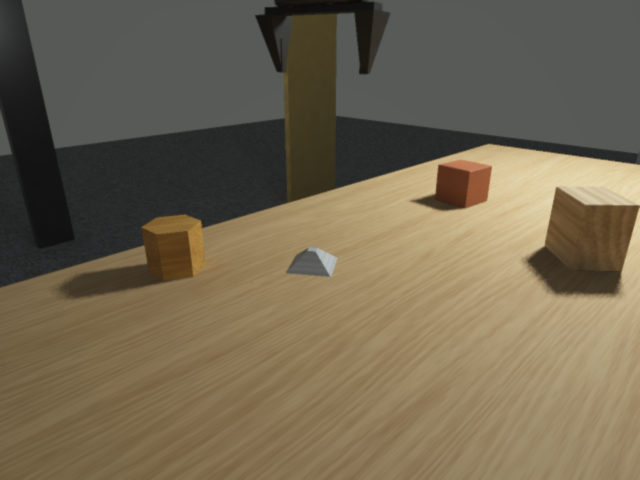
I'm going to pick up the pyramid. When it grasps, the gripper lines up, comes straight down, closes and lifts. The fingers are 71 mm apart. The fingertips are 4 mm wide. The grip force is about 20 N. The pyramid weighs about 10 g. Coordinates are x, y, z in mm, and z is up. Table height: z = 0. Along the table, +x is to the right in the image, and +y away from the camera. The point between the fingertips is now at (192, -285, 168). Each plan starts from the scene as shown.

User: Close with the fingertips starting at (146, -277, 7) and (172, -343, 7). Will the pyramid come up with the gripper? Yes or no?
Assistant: No

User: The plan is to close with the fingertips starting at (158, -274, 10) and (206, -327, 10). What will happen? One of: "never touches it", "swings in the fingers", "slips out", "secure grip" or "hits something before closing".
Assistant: slips out

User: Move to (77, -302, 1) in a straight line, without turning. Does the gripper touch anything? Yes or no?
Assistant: Yes

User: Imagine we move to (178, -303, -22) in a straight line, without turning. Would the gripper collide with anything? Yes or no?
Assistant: Yes
